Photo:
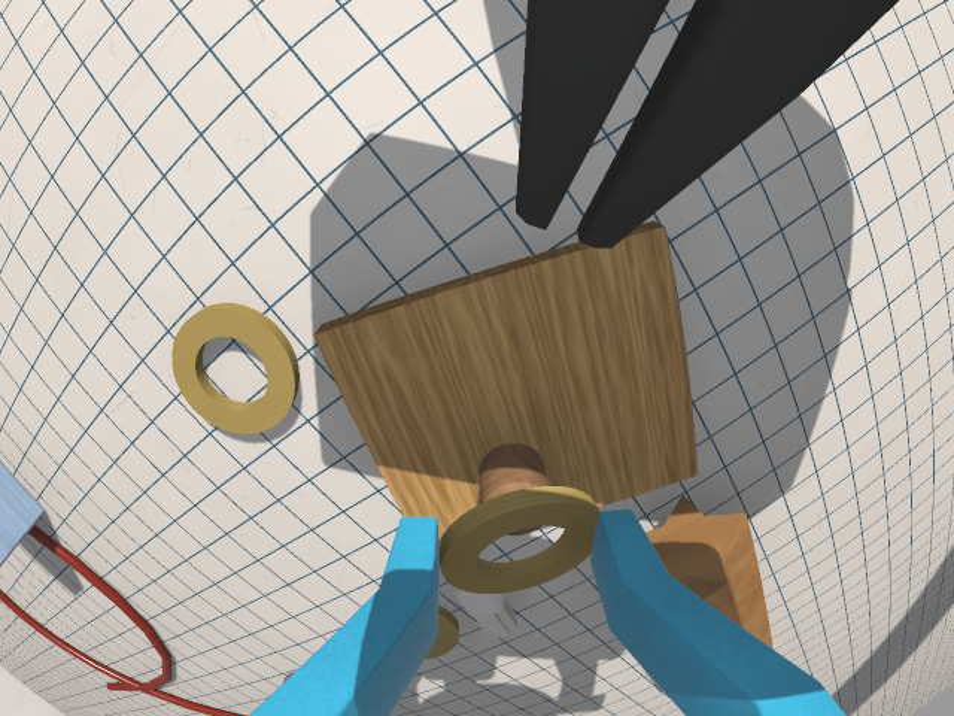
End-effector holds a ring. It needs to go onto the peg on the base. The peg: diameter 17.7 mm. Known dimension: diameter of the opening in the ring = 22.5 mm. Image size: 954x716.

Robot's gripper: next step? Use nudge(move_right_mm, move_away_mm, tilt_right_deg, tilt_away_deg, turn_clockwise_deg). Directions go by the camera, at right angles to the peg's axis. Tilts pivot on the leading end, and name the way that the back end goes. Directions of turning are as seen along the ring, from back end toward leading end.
nudge(0.3, -0.8, -9, -14, 0)

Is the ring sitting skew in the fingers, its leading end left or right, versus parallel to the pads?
Left

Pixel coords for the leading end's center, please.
(519, 537)

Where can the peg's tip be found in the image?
(517, 515)

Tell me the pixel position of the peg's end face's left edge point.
(489, 519)

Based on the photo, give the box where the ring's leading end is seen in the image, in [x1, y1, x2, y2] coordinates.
[437, 485, 597, 578]

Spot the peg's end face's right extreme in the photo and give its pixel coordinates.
(546, 511)

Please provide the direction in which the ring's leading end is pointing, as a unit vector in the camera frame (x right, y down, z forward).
[-0.21, -0.60, 0.77]

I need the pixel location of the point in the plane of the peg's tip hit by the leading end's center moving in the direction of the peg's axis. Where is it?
(517, 518)

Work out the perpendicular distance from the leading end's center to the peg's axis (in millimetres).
0.9
